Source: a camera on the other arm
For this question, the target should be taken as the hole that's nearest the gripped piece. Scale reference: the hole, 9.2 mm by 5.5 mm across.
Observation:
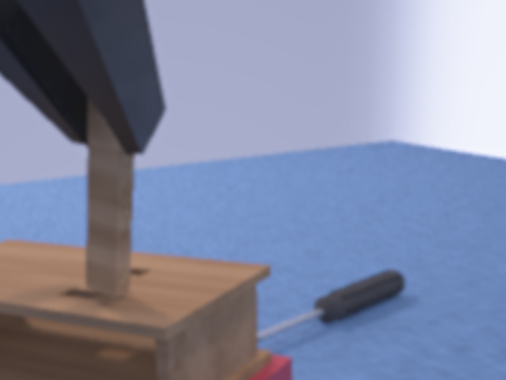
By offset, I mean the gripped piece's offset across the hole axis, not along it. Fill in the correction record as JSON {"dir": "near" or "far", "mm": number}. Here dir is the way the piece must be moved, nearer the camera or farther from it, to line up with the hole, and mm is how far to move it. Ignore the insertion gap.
{"dir": "far", "mm": 3.0}

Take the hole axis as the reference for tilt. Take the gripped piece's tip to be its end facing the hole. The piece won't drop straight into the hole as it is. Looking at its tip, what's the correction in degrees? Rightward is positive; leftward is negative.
+6.0°

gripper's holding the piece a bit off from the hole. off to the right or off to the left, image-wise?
to the right

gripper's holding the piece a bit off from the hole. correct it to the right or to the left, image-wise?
to the left
